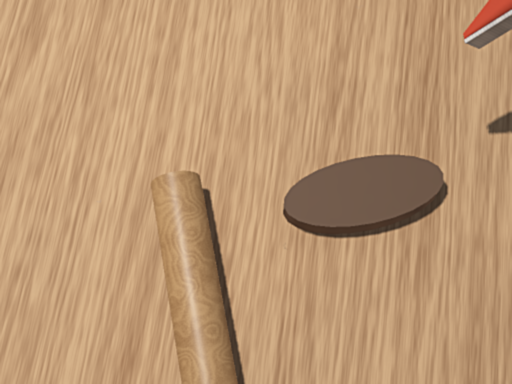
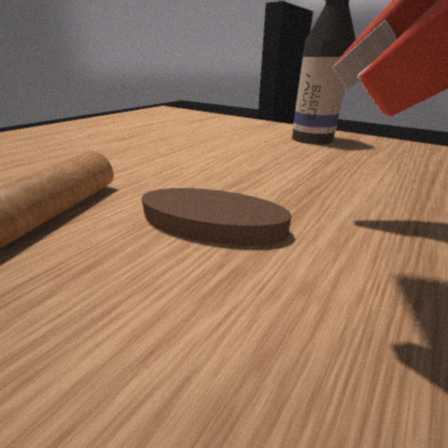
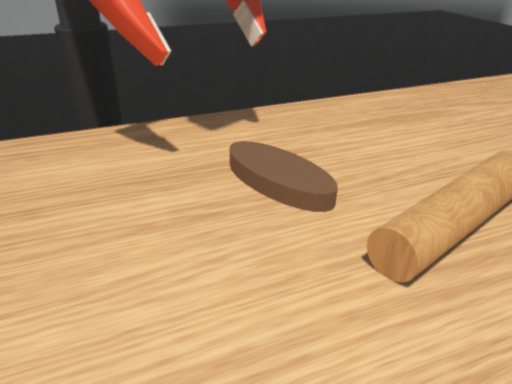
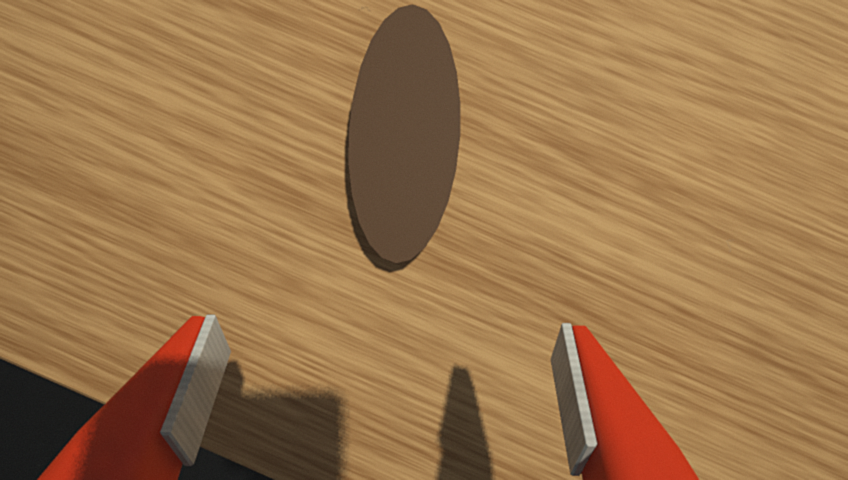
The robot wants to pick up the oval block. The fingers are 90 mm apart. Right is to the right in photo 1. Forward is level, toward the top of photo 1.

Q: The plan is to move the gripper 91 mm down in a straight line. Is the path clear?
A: No
